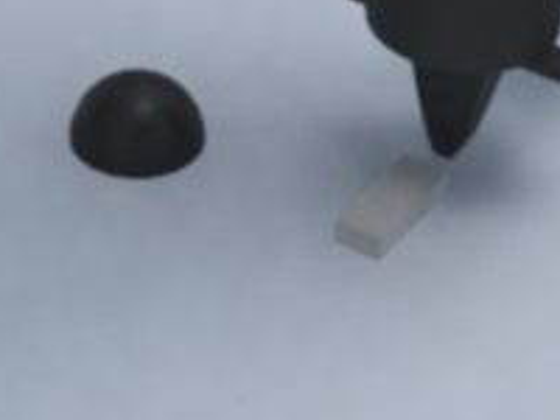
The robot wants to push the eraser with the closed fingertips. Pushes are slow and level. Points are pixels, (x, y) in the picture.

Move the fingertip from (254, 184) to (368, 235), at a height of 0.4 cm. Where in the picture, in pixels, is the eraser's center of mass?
(391, 206)

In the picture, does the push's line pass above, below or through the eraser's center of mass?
Below it

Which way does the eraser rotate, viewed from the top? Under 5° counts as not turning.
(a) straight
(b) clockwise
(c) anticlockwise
c
